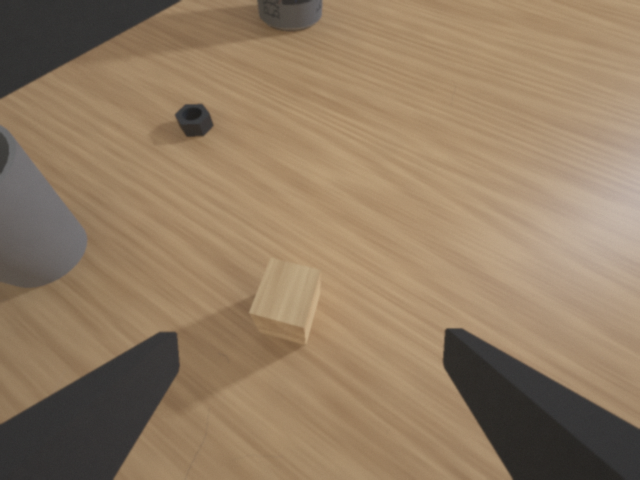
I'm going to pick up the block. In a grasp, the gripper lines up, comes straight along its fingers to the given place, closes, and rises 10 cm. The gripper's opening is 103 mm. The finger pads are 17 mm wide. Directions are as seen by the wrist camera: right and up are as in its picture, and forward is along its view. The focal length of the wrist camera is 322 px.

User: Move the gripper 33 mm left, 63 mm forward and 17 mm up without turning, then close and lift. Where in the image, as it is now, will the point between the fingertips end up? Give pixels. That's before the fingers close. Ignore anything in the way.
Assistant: (258, 281)

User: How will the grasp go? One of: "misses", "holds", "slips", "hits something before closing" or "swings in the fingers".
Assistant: holds
